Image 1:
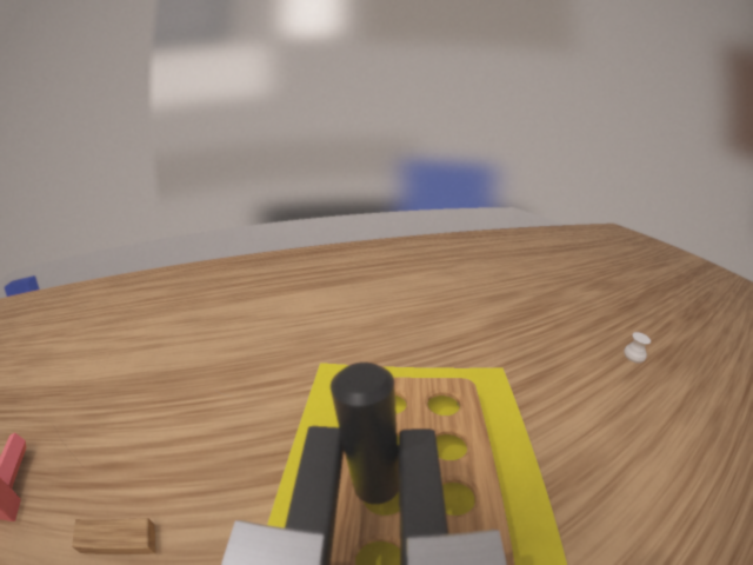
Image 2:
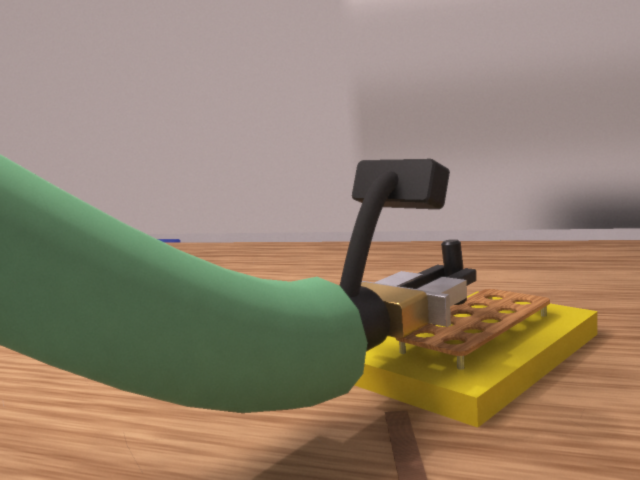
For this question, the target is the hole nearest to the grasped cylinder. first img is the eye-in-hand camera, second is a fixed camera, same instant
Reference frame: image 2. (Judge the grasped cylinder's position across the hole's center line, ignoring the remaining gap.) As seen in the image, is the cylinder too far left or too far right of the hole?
Too far left
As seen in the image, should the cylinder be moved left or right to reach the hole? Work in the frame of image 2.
Right
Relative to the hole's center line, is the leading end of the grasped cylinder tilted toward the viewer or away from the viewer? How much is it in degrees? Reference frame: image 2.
Toward, 2°
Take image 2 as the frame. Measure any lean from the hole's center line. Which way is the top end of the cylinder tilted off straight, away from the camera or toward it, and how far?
Away from the camera, 2 degrees
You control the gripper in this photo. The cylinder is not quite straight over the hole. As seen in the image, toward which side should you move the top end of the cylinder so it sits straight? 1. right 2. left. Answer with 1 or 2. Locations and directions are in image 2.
1
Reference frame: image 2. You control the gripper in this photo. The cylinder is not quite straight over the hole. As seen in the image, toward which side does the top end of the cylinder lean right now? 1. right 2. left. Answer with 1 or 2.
2
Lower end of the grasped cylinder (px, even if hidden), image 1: (377,487)
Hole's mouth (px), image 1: (384,495)
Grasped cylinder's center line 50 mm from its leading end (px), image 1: (362,386)
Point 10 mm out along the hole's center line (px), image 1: (385,482)
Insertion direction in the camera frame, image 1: [0.00, 0.92, 0.40]
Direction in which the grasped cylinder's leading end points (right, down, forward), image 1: [0.07, 0.91, 0.40]
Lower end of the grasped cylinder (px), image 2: (457,302)
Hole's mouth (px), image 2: (462,313)
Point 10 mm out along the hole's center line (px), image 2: (461,301)
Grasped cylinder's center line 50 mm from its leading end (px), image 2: (451,244)
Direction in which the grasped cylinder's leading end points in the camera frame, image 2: [0.14, 0.98, 0.15]
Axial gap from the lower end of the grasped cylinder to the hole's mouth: 9.1 mm
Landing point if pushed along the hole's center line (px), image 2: (457,313)
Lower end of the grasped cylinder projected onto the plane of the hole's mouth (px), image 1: (376,499)
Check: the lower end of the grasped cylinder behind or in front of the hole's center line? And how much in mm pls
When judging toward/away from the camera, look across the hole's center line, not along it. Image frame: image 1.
In front, 2.0 mm
